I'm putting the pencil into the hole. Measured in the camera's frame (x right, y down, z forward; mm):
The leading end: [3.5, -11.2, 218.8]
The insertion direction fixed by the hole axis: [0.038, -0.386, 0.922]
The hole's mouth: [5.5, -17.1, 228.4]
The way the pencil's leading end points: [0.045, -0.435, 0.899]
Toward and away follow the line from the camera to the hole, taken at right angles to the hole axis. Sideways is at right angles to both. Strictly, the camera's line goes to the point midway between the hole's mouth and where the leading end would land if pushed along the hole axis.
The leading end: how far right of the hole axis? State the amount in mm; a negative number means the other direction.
-1.5
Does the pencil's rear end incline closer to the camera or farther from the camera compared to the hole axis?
farther
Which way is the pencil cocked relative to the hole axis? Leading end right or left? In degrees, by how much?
0 degrees
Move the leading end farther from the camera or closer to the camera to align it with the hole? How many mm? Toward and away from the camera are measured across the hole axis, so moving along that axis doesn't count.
1.8 mm closer
